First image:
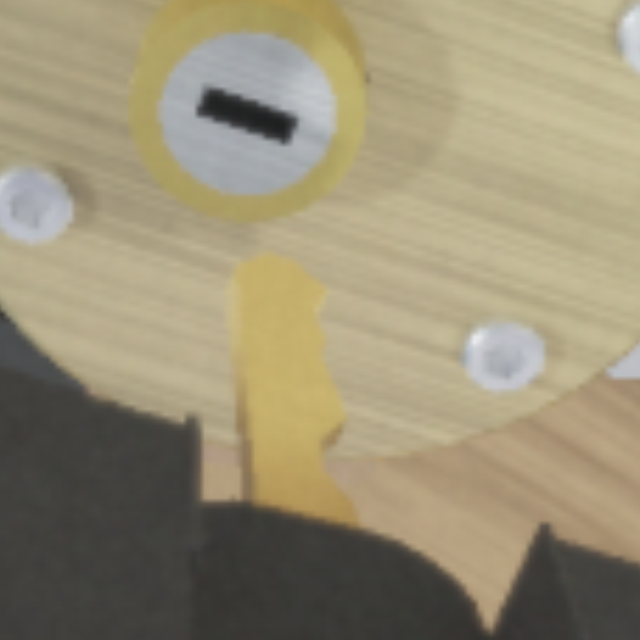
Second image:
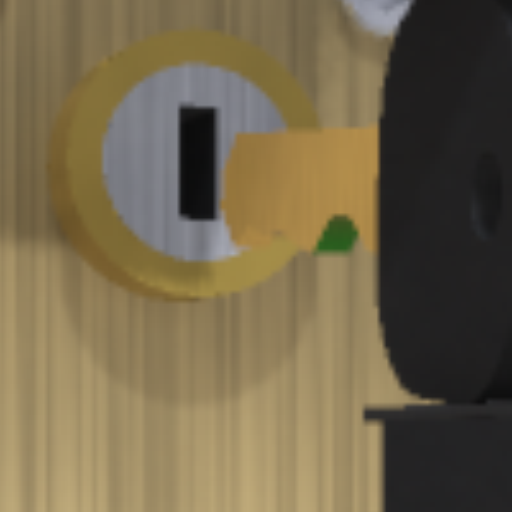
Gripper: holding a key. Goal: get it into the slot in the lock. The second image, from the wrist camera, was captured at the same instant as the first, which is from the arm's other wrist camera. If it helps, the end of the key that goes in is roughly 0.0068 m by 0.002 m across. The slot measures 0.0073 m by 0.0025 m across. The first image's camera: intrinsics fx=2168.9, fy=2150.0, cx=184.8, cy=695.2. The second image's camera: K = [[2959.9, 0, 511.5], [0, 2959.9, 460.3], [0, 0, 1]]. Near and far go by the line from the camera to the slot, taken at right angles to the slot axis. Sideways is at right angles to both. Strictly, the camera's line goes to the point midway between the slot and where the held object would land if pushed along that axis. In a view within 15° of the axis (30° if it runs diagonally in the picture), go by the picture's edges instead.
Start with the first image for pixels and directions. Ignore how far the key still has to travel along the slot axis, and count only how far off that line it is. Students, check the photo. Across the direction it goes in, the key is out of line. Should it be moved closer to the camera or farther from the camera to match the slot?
Closer
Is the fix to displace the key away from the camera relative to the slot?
No
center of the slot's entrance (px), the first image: (247, 115)
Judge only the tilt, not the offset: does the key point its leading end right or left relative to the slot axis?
left
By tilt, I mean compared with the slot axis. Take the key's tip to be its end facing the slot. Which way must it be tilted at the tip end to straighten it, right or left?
right
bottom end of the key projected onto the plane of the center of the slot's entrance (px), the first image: (282, 155)
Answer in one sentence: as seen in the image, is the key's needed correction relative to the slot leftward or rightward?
Its needed correction is leftward.
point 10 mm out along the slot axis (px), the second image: (240, 147)
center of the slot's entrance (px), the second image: (199, 162)
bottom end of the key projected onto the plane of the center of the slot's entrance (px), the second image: (166, 215)
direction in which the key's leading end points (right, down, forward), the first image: [-0.03, -0.66, 0.75]
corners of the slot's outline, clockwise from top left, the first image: (205, 84), (300, 115), (288, 145), (194, 114)
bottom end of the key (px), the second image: (238, 193)
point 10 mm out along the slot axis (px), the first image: (242, 177)
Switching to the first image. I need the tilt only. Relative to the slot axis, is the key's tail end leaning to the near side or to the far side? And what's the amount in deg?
far side, 1°
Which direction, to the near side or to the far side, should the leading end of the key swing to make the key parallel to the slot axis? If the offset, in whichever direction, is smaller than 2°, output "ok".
ok
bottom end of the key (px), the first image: (276, 269)
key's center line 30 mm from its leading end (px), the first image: (306, 531)
